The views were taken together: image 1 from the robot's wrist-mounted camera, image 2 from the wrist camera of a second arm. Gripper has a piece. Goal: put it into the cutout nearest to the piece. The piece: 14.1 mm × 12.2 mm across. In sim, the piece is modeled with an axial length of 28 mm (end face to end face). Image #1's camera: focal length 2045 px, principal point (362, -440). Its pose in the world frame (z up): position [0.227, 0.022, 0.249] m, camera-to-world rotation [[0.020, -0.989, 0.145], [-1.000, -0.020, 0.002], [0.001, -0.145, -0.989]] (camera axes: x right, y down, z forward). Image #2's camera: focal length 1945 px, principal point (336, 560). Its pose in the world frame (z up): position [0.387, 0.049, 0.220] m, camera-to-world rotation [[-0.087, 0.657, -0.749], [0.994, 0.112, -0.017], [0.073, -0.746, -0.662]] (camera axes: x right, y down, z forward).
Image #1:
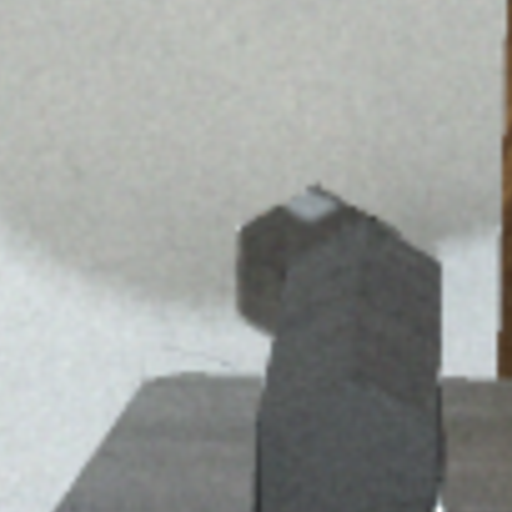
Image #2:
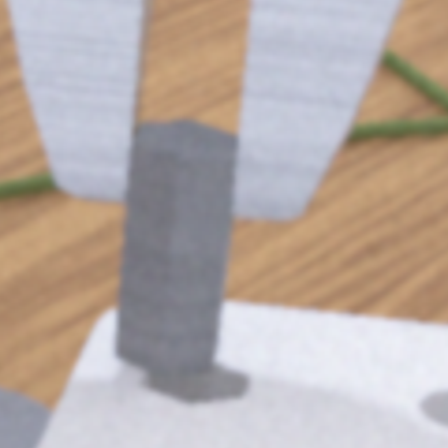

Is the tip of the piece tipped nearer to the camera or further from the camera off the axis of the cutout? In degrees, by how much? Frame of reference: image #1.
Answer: 1° further
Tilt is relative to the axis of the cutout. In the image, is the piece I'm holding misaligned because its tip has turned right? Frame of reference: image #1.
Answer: Yes
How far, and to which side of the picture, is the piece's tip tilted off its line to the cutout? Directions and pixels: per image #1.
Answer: 3° to the right
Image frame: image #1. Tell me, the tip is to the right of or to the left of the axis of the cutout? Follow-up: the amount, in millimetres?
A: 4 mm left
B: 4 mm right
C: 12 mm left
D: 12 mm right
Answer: B
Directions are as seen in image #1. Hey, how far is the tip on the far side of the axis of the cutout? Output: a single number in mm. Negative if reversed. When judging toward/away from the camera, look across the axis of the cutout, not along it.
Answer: 1
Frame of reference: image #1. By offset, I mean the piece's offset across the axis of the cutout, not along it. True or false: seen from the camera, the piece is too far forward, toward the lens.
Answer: False
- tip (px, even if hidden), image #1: (365, 301)
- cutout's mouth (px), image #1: (315, 274)
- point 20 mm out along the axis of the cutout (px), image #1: (308, 392)
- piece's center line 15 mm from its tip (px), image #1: (356, 387)
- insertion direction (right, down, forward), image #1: [0.00, -0.07, 1.00]
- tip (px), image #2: (166, 355)
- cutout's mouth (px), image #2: (196, 379)
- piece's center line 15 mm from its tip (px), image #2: (177, 241)
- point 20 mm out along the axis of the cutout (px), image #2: (205, 225)
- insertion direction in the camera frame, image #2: [-0.09, 0.87, 0.48]
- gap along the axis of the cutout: 2 mm
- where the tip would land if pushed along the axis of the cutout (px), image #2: (165, 372)
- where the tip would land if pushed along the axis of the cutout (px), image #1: (365, 289)
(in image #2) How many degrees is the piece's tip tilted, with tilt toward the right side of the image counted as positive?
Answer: -2°
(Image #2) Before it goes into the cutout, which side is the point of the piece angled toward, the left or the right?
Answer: It's angled toward the left.
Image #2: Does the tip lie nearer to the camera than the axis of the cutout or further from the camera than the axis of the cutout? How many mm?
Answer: 2 mm further
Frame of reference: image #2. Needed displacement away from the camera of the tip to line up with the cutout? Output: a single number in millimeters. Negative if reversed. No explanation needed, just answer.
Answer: -2
